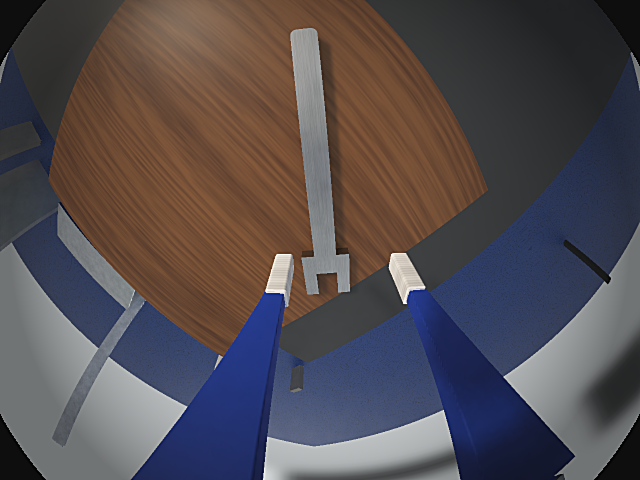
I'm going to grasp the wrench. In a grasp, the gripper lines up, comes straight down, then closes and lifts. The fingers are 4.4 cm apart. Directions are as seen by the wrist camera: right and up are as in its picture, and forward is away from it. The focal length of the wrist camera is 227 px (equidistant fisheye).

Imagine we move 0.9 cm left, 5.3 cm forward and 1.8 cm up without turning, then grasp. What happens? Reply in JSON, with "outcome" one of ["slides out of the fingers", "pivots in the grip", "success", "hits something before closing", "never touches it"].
{"outcome": "success"}

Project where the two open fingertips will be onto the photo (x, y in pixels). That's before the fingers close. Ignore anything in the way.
[288, 228] and [353, 228]

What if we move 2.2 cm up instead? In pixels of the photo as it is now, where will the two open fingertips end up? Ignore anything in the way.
[293, 213] and [389, 214]

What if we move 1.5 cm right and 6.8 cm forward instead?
[324, 253] and [381, 252]

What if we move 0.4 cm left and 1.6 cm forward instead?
[290, 259] and [374, 258]

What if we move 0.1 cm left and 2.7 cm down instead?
[291, 319] and [384, 317]

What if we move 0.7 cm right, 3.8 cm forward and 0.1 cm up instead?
[311, 254] and [381, 253]

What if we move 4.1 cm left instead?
[211, 260] and [300, 261]
